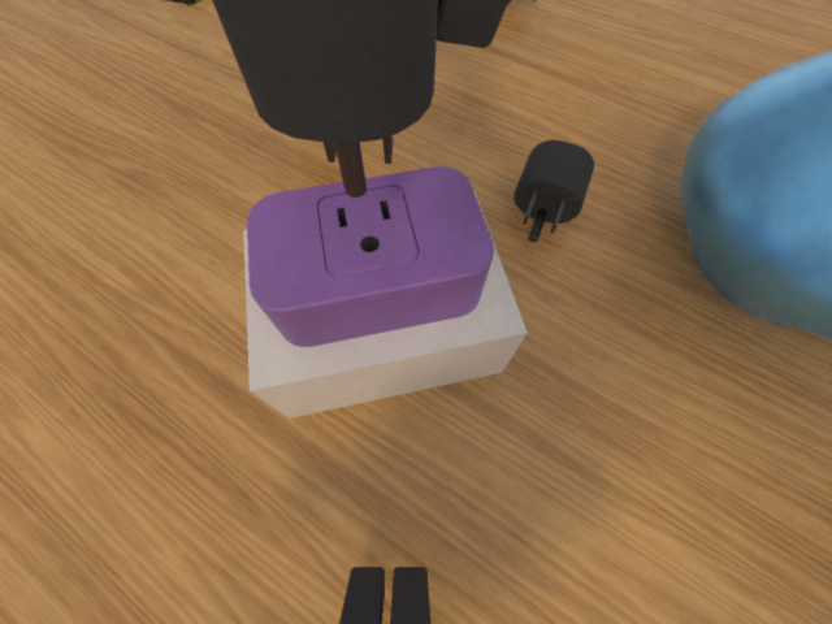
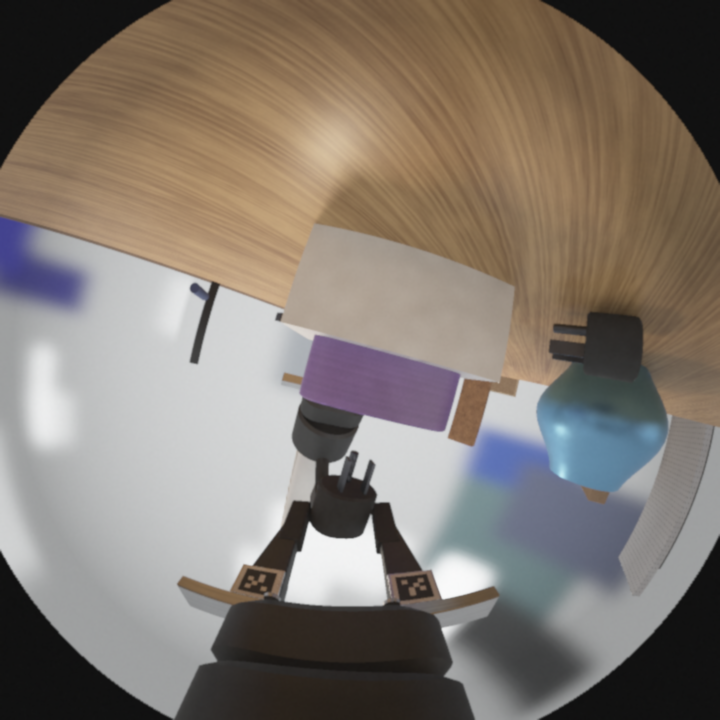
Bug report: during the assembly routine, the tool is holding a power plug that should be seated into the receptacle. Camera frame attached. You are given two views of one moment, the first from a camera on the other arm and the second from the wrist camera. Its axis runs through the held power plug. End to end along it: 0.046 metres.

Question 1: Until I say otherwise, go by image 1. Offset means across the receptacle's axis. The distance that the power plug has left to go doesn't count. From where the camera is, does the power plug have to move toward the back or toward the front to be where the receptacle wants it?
back

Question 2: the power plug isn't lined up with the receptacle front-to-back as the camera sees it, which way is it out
forward, toward the camera

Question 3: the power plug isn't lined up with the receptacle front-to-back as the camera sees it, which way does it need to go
back, away from the camera

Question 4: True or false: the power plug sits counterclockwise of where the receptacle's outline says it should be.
False.

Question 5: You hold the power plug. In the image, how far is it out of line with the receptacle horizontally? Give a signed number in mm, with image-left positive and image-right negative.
-0.6 mm
